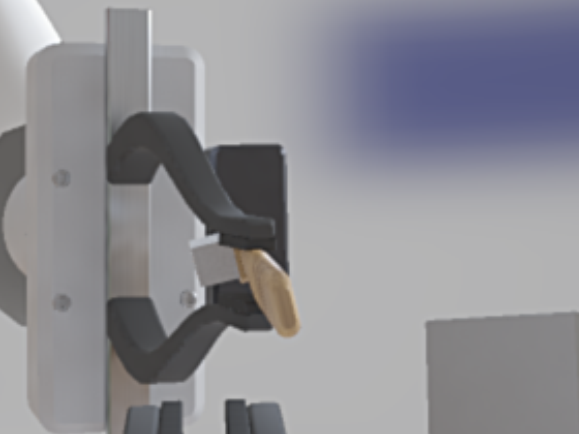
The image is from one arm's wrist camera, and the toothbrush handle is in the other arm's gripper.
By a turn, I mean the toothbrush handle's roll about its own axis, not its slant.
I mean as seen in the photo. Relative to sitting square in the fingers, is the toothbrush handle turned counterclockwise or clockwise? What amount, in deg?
14 degrees counterclockwise
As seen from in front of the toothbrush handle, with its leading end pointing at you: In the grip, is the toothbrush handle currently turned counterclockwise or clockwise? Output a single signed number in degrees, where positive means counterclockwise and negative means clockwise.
14
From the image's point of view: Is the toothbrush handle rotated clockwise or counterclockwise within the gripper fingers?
Counterclockwise
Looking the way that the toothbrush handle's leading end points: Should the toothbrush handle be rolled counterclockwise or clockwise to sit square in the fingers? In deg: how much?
14 degrees counterclockwise
